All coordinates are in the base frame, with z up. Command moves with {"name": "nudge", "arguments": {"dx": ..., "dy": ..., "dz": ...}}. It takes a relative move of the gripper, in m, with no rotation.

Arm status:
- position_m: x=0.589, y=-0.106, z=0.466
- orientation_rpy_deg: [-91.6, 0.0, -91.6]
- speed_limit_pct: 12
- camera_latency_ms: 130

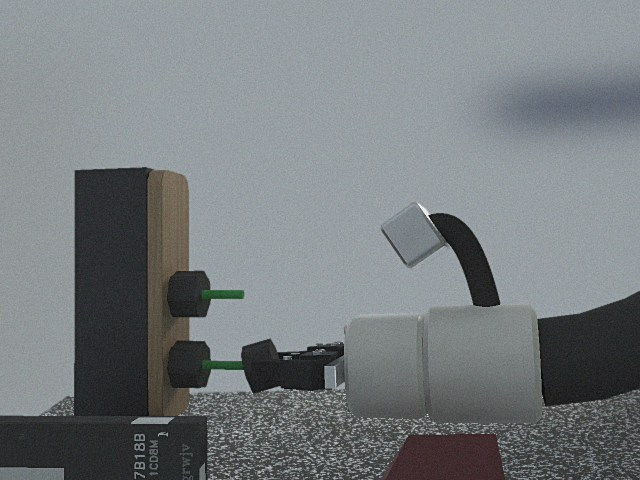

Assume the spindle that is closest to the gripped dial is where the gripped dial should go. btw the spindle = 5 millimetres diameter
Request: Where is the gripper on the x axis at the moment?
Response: 0.589 m
